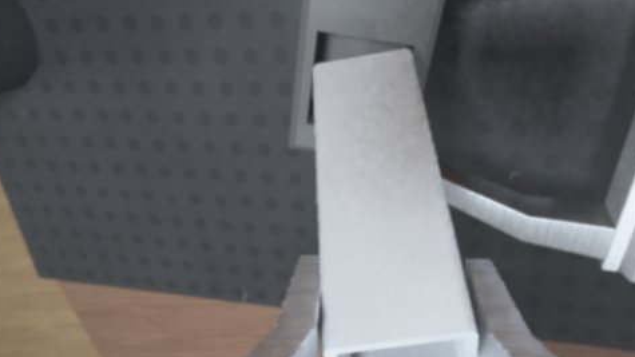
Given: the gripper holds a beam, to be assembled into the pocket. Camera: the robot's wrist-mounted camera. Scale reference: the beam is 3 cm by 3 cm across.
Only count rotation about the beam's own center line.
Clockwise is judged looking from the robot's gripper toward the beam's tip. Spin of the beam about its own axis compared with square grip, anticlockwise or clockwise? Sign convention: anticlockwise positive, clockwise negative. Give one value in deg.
8.6

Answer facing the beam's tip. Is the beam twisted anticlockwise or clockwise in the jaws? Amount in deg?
clockwise, 8.6°

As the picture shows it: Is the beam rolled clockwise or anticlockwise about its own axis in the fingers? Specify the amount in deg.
anticlockwise, 8.6°
